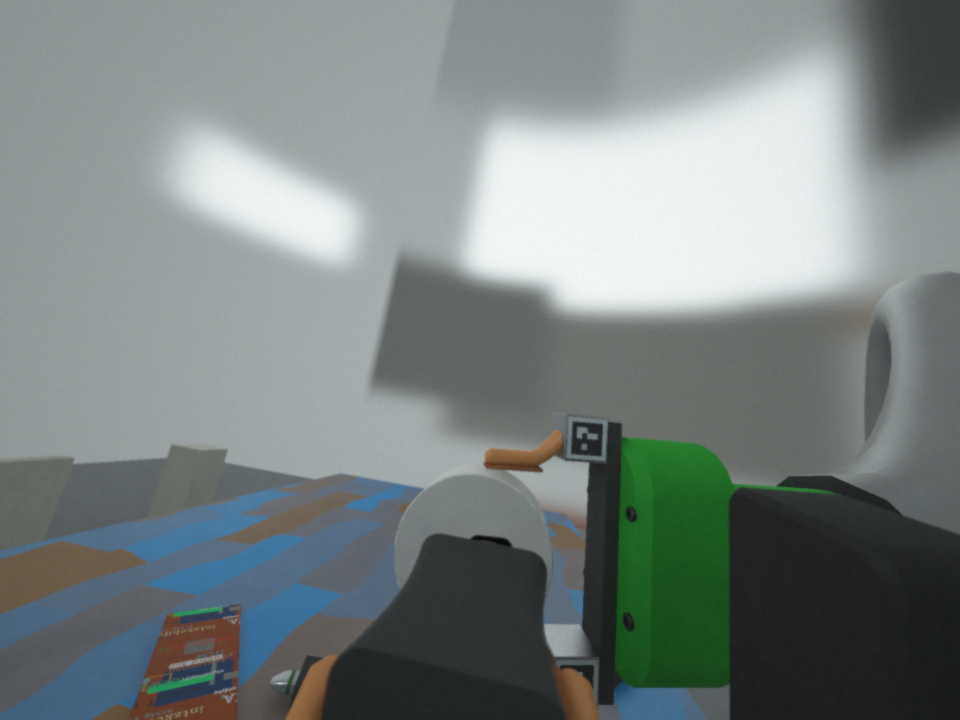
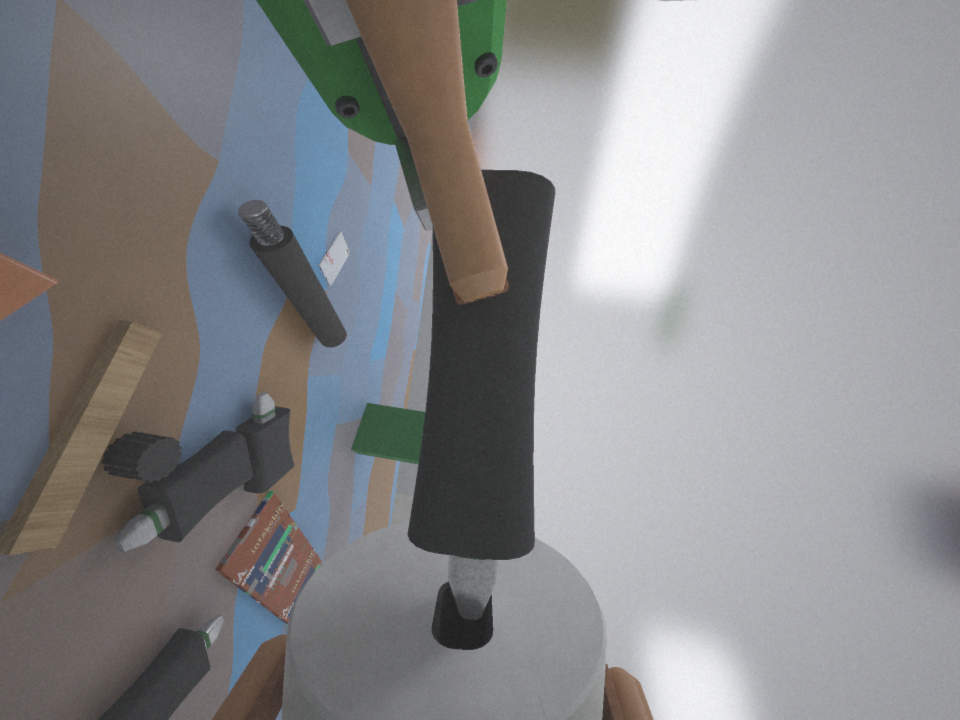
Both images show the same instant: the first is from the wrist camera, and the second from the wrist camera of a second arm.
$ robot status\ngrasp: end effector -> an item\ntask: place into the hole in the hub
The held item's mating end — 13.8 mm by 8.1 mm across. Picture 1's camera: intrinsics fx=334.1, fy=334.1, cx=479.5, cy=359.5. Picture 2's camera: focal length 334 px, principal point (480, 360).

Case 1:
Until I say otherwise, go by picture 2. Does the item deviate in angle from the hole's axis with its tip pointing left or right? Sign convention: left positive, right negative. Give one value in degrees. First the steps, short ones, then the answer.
Tip at (471, 605)
50 mm back along its center line: (490, 312)
If it were straight, that would be at (490, 310)
The difference has a component of 0.2 px right
At about 5.84 px/mm, that's 0.2 / 5.84 = 0.0 mm
Its tail end leans asin(0.0 / 50) = 0° that way
Answer: 0
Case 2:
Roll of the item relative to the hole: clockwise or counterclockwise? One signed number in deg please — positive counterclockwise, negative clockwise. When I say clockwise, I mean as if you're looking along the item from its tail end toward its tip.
-4
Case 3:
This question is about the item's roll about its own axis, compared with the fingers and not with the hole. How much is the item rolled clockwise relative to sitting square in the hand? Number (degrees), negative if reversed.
5
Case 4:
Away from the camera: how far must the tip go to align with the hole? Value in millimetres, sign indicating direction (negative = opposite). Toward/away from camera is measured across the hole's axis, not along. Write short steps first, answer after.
Picture 2: tip at (471, 605), hole at (463, 609)
Picture 1: tip at (487, 547), hole at (489, 551)
Let g be the gap along the axis, d the offset away from picture 2's camera, and s the offset to the right in picture 2
s ≈ 1.3 mm
In picture 2 it looks 0.6 mm out along the axis: 0.8 g + 0.6 d - 0.01 s = 0.6
In picture 1 it looks -0.9 mm across the axis (right is positive): -0.99 d - 0.12 s = -0.9
Solving: g = 0.2 mm, d = 0.8 mm
Answer: -0.8
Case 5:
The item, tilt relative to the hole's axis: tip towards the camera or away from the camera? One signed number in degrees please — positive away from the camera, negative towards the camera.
-1
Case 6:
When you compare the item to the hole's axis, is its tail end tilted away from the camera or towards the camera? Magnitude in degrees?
1 deg away
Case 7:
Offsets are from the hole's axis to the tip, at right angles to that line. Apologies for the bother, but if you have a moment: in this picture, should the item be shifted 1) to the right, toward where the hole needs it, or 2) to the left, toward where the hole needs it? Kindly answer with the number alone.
2
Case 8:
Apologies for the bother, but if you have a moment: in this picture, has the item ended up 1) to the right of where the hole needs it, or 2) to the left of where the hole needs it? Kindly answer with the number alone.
1
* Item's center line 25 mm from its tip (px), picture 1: (477, 587)
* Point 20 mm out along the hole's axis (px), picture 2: (471, 490)
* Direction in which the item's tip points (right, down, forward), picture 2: [-0.06, 1.00, -0.03]
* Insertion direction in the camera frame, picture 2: [-0.06, 1.00, 0.00]
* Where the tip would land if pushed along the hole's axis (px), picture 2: (471, 606)
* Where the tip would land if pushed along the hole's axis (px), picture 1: (487, 547)
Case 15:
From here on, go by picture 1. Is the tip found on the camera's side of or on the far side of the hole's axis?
Camera's side
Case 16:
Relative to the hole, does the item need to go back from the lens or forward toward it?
Back from the lens, 1.2 mm.
